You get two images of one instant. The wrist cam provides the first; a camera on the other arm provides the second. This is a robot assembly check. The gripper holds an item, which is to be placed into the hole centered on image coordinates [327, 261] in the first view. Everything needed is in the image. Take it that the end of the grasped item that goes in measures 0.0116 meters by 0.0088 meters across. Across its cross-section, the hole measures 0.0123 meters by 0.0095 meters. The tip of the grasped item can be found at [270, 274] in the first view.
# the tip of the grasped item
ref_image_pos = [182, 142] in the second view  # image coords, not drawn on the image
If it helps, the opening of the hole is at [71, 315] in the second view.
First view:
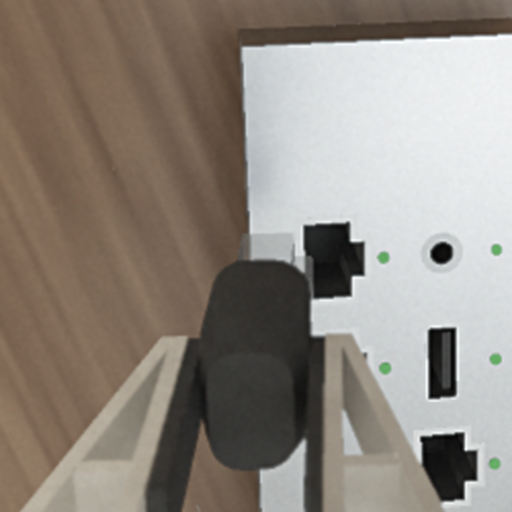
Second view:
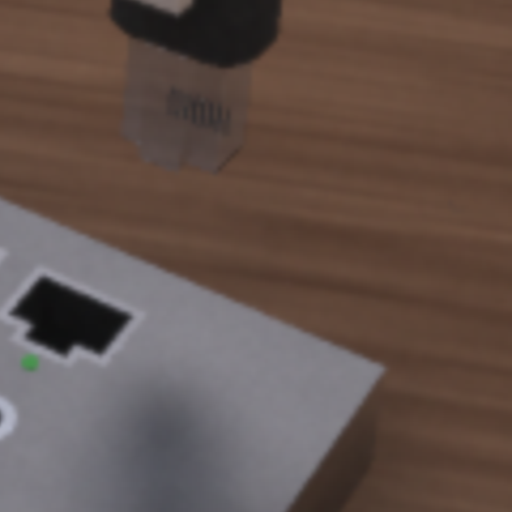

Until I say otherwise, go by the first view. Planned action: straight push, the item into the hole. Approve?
Not yet. Swing the item's rear end 7° right, pivoting on its tip. Move the item 8.3 mm right and 9.6 mm farther from the camera. Then guide it straight in.
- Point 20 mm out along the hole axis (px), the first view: [344, 315]
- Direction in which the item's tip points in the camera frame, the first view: [-0.01, -0.23, 0.97]
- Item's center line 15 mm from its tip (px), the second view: [193, 27]
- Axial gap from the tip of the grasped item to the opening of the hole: 22.6 mm
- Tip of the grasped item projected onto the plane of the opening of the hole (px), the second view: [174, 286]
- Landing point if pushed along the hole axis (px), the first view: [260, 217]
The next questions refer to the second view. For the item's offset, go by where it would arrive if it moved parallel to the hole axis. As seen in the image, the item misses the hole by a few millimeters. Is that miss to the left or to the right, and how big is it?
To the right, 11.6 mm
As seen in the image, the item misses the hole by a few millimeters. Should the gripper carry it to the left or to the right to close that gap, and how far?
To the left, 11.6 mm
